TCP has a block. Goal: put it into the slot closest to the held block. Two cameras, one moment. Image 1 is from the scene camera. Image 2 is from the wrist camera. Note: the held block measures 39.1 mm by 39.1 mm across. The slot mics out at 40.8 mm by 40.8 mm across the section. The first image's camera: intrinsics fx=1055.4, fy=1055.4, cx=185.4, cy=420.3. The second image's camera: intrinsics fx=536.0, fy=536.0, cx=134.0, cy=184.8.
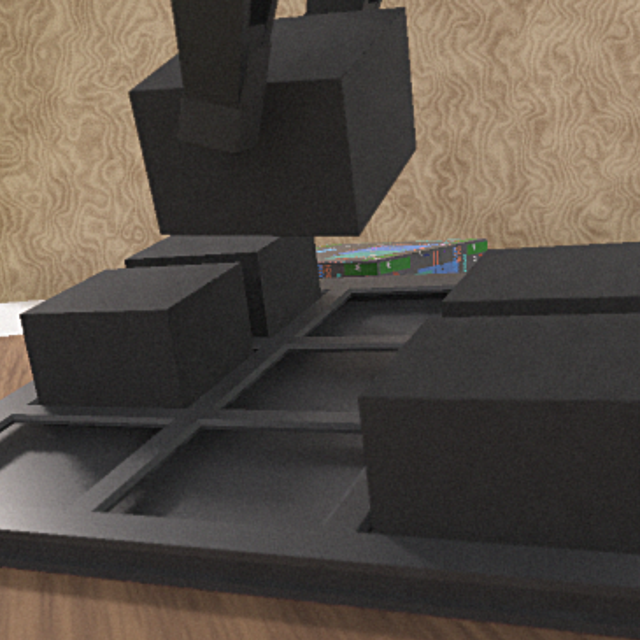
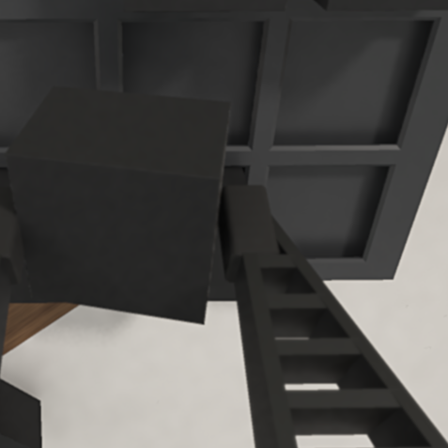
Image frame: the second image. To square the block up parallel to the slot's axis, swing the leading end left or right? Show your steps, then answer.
Leading end at (140,167)
20 mm back along its center line: (121,221)
If it were straight, that would be at (142,217)
The difference has a component of 21.5 px left
At about 4.79 px/mm, that's 21.5 / 4.79 = 4.5 mm
Its tail end leans asin(4.5 / 20) = 13° that way, so its leading end points right
Answer: left

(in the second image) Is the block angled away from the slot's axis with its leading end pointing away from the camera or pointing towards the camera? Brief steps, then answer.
Leading end at (140,167)
20 mm back along its center line: (121,221)
If it were straight, that would be at (142,217)
The difference has a component of 2.7 px away from the camera
At about 3.88 px/mm, that's 2.7 / 3.88 = 0.7 mm
Its tail end leans asin(0.7 / 20) = 2° that way, so its leading end points towards the camera
Answer: towards

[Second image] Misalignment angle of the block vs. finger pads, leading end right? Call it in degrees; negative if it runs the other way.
12
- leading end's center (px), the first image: (291,191)
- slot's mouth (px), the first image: (339,374)
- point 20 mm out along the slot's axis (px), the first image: (328,287)
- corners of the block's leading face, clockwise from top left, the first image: (237,154), (416,149), (359,237), (160,235)
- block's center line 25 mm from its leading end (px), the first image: (272,62)
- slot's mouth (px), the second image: (189,89)
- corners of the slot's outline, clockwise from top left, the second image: (121,22), (265,22), (248,147), (123,148)
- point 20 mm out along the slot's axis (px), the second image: (196,118)
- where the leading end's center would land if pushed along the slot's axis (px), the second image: (137,93)
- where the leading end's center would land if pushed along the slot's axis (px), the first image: (318,400)
